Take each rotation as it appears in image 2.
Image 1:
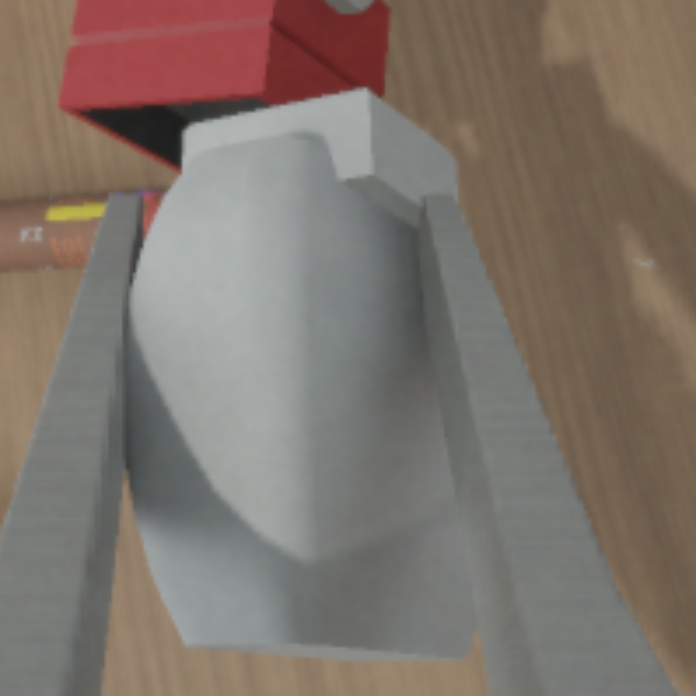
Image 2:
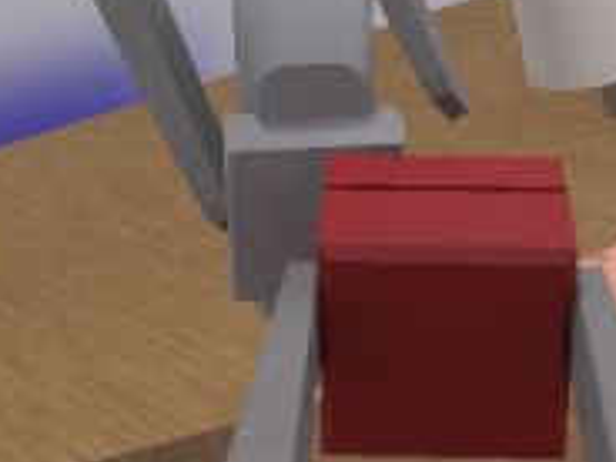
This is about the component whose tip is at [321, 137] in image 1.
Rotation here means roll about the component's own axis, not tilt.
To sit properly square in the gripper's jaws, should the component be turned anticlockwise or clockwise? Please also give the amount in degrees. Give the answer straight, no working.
anticlockwise, 30 degrees

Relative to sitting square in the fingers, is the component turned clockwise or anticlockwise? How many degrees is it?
clockwise, 30 degrees
